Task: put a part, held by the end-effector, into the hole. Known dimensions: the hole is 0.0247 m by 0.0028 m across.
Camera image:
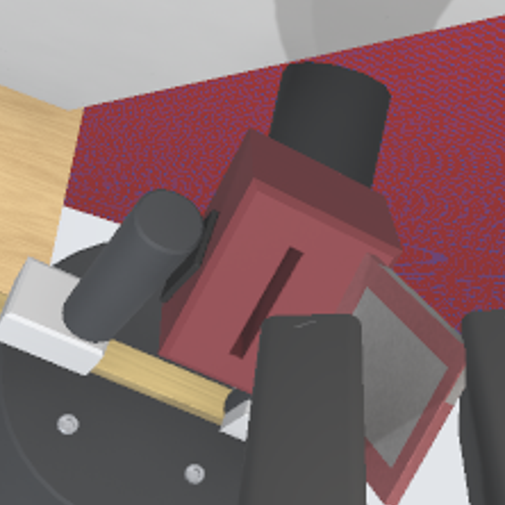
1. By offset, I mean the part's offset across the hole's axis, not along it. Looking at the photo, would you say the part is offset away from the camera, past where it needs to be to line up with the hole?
No
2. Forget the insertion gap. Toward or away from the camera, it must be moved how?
Away from the camera
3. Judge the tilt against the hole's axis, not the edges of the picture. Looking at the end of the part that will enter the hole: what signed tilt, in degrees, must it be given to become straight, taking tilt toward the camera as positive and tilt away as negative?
-4°
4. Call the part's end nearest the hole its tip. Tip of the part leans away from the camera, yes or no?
No
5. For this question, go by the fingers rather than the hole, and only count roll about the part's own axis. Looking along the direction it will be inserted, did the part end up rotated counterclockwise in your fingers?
No
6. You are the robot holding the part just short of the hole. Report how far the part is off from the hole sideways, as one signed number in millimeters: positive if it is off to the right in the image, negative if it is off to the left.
+11.0 mm
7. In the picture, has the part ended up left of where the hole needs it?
No
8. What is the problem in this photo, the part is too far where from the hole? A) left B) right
B
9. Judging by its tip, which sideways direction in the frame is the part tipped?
Left
